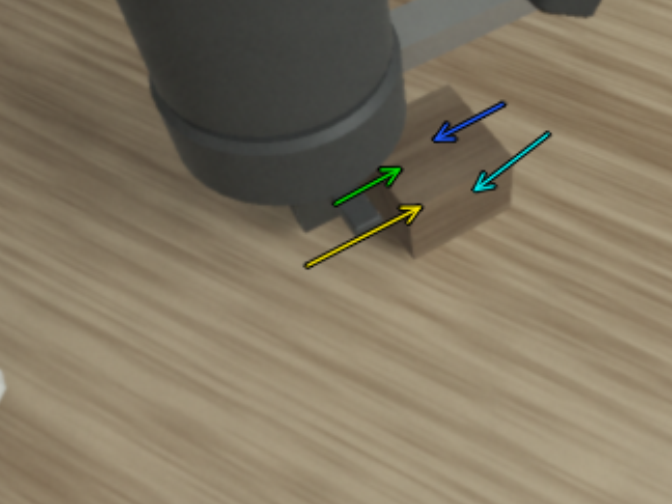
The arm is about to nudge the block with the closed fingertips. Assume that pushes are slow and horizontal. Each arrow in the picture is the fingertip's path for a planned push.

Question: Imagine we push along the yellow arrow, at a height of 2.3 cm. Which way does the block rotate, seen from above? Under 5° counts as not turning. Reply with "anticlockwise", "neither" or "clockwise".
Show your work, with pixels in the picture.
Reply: The push goes from (307, 265) to (419, 207).
In the picture, it goes mostly right.
The center of mass is at (431, 171). Projected to the push's height, it's at (430, 155).
The push's line passes below the center of mass.
Pushing right, below the center of mass, turns it counterclockwise.
Answer: anticlockwise
